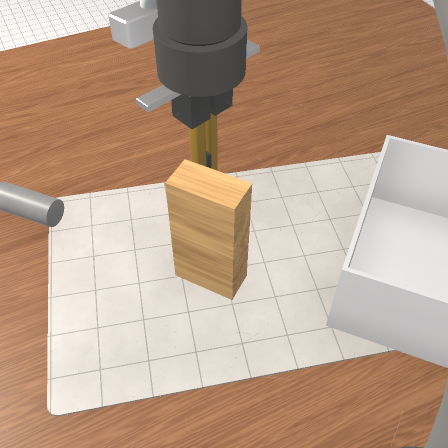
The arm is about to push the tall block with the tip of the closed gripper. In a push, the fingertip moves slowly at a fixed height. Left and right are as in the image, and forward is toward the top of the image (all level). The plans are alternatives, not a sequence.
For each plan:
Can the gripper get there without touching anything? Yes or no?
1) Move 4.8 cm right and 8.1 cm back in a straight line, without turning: No
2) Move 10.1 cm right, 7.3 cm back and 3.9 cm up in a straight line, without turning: Yes
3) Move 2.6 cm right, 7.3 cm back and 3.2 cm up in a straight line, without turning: No
